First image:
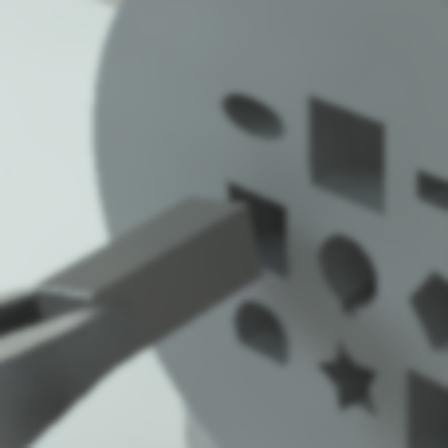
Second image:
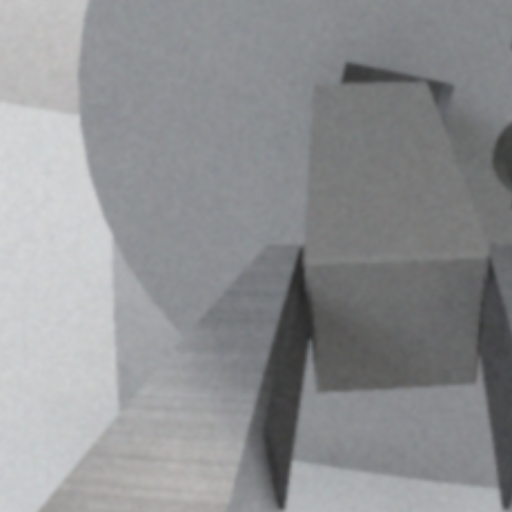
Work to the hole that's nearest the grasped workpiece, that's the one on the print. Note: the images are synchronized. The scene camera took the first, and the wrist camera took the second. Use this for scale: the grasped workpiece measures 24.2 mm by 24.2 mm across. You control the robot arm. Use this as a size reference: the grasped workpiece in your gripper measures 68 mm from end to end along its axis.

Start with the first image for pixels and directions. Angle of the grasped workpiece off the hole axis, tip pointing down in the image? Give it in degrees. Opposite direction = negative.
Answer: -3
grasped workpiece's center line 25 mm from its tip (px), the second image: (378, 184)
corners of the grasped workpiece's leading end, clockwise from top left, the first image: (193, 197), (247, 204), (262, 273), (208, 264)
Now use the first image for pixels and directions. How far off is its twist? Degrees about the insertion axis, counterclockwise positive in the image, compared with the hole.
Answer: +12
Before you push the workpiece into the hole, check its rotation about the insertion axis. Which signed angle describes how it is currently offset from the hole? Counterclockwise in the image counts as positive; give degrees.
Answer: +12°
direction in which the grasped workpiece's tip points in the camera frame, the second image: [-0.08, -0.55, 0.83]
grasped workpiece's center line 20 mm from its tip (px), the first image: (184, 261)
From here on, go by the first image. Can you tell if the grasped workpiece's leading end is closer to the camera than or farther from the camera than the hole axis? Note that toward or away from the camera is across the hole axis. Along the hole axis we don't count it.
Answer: farther
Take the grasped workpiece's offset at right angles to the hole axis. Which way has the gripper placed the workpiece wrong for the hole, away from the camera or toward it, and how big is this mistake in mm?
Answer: Away from the camera, 2.9 mm.
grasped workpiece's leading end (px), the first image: (227, 235)
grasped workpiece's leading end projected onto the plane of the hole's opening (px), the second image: (372, 118)
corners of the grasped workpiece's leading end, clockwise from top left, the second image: (317, 86), (423, 83), (421, 176), (322, 180)
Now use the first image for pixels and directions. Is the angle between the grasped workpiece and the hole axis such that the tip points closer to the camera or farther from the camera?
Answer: farther
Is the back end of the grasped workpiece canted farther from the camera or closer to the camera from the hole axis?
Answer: closer
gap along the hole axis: 8.9 mm
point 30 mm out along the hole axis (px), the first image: (186, 266)
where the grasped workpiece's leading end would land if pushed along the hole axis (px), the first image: (248, 224)
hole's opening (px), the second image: (388, 123)
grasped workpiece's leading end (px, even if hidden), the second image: (371, 133)
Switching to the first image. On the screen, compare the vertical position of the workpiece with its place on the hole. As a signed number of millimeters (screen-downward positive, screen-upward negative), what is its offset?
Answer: -2.7 mm
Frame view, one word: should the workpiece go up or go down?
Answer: down
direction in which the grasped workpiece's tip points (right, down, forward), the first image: [0.66, -0.38, 0.65]
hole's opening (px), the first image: (257, 229)
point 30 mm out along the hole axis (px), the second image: (387, 179)
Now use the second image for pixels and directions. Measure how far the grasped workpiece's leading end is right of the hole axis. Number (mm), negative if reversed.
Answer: -3.9
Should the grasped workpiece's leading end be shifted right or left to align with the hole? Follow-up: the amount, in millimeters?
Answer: 3.9 mm right
